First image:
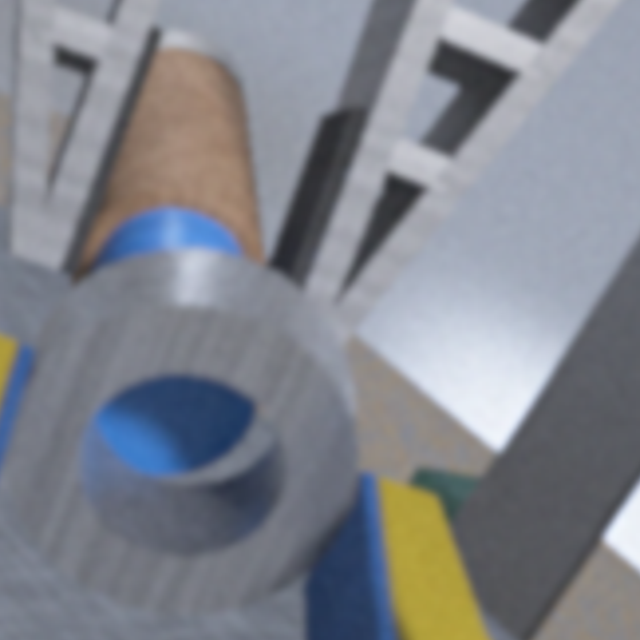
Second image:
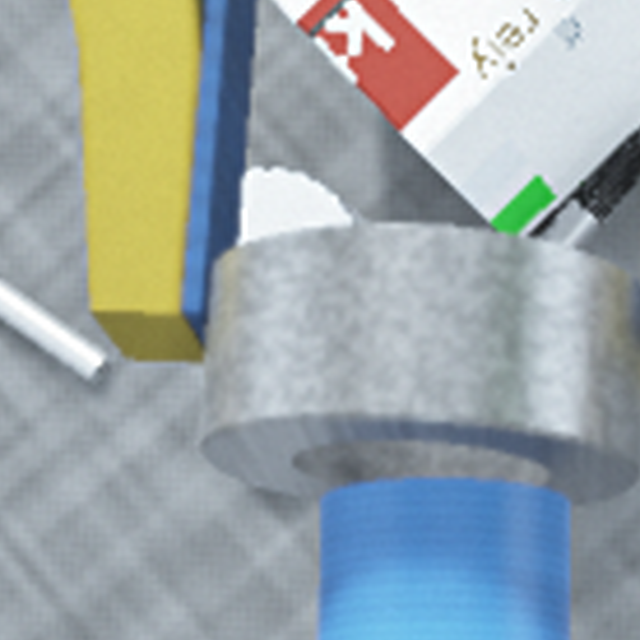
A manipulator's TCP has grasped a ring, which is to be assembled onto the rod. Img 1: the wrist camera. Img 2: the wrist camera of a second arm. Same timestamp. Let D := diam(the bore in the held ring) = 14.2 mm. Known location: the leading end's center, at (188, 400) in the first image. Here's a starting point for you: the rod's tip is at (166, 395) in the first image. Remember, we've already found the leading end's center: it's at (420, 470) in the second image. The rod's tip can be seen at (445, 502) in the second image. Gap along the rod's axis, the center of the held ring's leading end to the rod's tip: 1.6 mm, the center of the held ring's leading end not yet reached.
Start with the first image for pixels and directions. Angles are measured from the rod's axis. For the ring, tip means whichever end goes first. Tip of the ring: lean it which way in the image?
Left

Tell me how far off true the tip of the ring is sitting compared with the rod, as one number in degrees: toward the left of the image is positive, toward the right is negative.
-3°

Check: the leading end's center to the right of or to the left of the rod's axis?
right

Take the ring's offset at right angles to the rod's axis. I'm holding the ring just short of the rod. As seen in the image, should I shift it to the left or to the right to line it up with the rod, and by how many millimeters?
To the left, 1.6 mm
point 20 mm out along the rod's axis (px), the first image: (164, 541)
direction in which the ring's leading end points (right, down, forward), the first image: [0.00, -0.53, 0.85]
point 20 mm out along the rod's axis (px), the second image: (448, 157)
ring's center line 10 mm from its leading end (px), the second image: (431, 295)
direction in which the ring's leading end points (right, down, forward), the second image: [-0.04, 0.98, -0.19]
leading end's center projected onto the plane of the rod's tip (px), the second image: (420, 499)
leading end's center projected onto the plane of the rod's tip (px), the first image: (188, 390)
